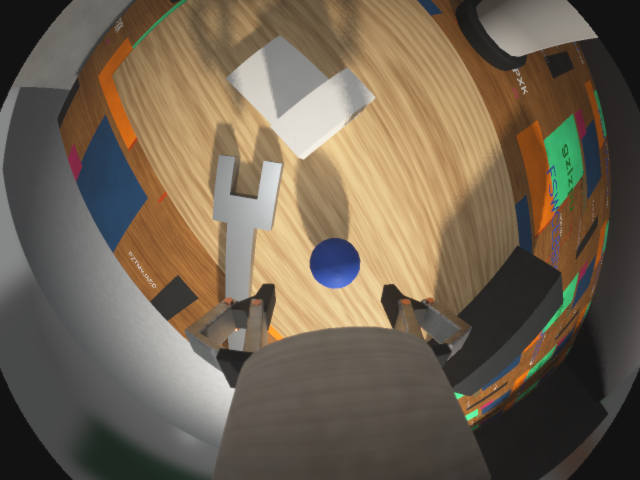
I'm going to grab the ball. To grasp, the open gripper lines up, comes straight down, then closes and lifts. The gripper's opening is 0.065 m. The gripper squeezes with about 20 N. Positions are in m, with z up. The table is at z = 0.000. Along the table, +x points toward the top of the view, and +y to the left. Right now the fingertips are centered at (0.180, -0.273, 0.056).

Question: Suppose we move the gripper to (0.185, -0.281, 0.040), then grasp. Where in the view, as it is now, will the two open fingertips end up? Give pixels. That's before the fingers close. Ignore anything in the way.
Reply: (291, 273) and (388, 273)

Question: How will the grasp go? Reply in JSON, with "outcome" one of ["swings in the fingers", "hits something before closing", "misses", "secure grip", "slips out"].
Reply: {"outcome": "misses"}
